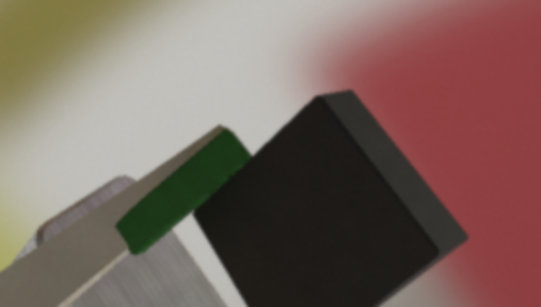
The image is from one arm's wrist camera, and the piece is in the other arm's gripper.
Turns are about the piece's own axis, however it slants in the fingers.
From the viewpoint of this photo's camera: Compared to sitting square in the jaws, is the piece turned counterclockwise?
No
